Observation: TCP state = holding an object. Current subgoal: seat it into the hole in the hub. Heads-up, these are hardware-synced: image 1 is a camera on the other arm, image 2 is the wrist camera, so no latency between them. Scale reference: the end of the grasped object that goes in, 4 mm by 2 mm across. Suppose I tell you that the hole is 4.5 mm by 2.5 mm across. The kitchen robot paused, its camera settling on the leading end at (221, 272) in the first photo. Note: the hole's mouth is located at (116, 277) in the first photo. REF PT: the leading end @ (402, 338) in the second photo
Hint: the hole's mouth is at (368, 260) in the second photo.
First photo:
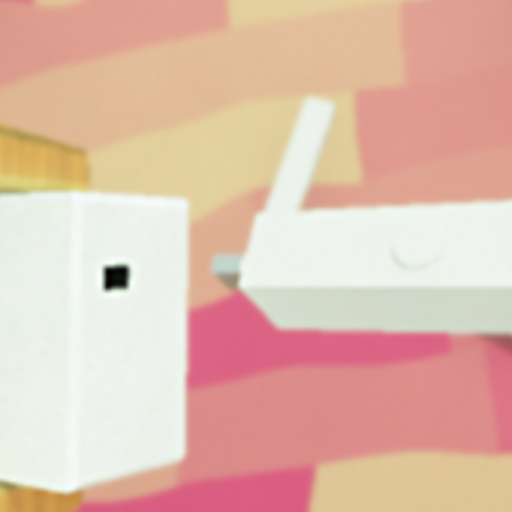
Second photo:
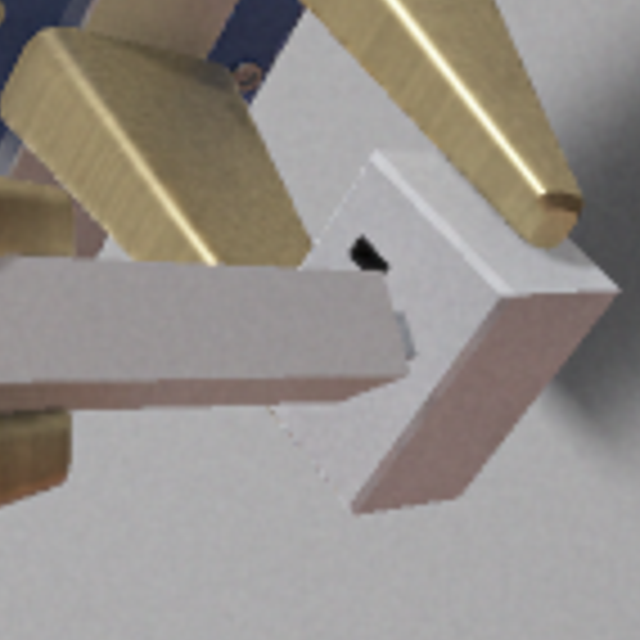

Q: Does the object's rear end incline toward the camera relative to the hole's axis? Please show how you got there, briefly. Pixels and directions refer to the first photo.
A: Leading end at (221, 272)
20 mm back along its center line: (418, 270)
If it were straight, that would be at (420, 279)
The difference has a component of 2.1 px toward the camera
At about 4.04 px/mm, that's 2.1 / 4.04 = 0.5 mm
Its rear end leans asin(0.5 / 20) = 1° that way, so its leading end points away from the camera
So: yes
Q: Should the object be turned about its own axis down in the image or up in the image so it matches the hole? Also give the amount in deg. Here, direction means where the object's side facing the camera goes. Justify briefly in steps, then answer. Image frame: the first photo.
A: Across its leading end, its midline runs from (219, 281) to (224, 263)
Matched to the hole, that would run from (221, 282) to (221, 262)
So it's rolled about 29° up in the image
So: down, 29°
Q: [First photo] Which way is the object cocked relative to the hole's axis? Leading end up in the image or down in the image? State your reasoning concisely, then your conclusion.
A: Leading end at (221, 272)
20 mm back along its center line: (418, 270)
If it were straight, that would be at (420, 279)
The difference has a component of 9.5 px up in the image
At about 11.37 px/mm, that's 9.5 / 11.37 = 0.8 mm
Its rear end leans asin(0.8 / 20) = 2° that way, so its leading end points down in the image
So: down
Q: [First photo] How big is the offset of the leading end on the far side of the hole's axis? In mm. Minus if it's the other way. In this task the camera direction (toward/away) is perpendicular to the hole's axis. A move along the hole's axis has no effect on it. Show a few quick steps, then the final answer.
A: The first photo: leading end at (221, 272), hole at (116, 277)
The second photo: leading end at (402, 338), hole at (368, 260)
Let g be the gap along the axis, d the offset away from the first photo's camera, and s the offset downward in the first photo
s ≈ -0.9 mm
In the first photo it looks 10.3 mm out along the axis: 0.82 g + 0.57 d = 10.3
In the second photo it looks -2.6 mm out along the axis: 0.65 g - 0.55 d + 0.53 s = -2.6
Solving: g = 5.4 mm, d = 10.3 mm
So: 10.3
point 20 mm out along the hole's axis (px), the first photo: (312, 286)
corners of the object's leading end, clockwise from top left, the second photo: (387, 319), (405, 311), (417, 357), (399, 364)
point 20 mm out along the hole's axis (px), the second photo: (207, 264)
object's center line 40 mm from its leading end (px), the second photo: (26, 336)
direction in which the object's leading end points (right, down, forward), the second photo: [0.77, 0.04, 0.64]
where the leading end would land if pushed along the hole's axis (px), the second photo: (443, 335)
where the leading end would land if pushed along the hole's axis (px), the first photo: (174, 270)
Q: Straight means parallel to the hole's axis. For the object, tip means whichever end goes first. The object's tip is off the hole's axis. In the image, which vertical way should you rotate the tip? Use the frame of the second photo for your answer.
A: Up
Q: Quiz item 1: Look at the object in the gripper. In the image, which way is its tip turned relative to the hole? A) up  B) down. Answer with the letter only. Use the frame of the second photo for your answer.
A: B
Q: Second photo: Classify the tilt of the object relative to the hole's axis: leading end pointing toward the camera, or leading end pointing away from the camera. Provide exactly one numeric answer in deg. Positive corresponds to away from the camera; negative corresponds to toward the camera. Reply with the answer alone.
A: 1
